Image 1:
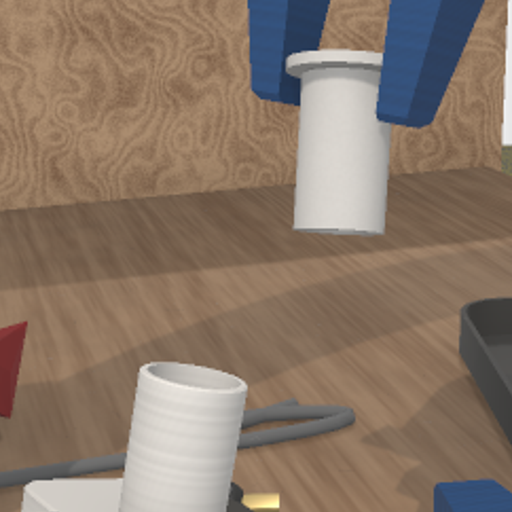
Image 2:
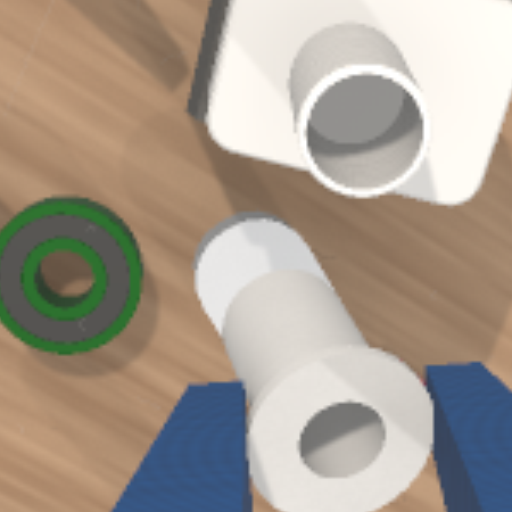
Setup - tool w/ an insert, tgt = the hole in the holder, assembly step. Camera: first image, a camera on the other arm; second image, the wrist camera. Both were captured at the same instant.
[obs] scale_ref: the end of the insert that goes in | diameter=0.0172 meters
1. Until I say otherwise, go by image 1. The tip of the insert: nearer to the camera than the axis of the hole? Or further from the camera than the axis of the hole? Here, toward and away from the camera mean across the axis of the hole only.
further
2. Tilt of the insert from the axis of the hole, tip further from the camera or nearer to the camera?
nearer
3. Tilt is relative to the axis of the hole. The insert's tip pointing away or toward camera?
toward
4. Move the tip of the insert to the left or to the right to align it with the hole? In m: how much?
left, 0.0223 m
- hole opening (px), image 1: x=194, y=376
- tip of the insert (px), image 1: x=338, y=231
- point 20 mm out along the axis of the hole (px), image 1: x=211, y=272
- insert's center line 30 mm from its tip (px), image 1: x=348, y=66
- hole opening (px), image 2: x=365, y=133
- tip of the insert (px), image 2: x=283, y=326
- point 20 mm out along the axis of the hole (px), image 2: x=378, y=173
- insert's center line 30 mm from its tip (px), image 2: x=341, y=437
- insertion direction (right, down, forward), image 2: [-0.08, -0.47, 0.88]
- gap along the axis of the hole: 0.0311 m
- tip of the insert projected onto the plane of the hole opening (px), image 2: x=276, y=245
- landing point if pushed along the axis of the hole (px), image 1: x=308, y=391
